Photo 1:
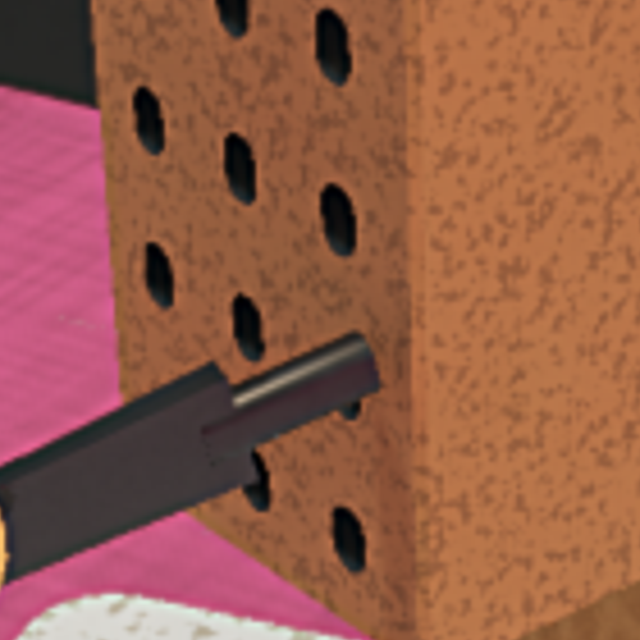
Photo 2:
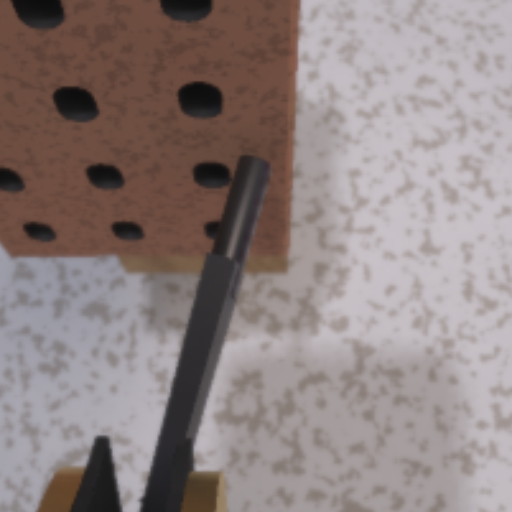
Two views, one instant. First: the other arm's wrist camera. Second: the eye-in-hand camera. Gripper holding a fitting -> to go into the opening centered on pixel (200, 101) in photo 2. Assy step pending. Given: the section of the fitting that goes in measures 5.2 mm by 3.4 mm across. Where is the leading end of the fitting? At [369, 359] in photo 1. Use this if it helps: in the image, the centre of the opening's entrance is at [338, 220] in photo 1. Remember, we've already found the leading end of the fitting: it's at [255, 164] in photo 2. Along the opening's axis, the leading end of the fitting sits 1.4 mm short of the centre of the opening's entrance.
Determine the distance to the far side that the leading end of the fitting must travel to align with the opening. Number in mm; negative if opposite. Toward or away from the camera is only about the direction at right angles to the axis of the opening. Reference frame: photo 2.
-8.7
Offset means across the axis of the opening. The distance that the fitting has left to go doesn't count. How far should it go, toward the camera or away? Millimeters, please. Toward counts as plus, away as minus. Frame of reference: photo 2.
+8.7 mm
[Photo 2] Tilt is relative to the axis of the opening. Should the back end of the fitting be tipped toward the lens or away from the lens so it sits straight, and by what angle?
Toward the lens, 15°
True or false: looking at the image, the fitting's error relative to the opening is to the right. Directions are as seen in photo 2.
True
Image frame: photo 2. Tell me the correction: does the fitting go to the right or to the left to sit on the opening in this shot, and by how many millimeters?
To the left, 5.6 millimeters
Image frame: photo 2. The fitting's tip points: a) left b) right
b
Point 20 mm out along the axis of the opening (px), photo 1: [114, 305]
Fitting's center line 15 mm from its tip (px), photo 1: [184, 443]
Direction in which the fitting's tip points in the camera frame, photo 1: [0.90, -0.40, 0.16]
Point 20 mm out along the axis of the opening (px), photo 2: [189, 304]
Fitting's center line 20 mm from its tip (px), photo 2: [201, 353]
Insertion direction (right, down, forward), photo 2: [0.00, -0.92, 0.39]
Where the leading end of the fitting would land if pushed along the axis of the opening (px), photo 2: [255, 152]
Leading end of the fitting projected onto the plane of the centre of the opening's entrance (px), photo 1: [383, 353]
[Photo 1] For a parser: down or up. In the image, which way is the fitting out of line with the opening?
down
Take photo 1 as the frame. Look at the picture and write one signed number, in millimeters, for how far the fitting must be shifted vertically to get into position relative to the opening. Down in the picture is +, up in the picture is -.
-10.3 mm
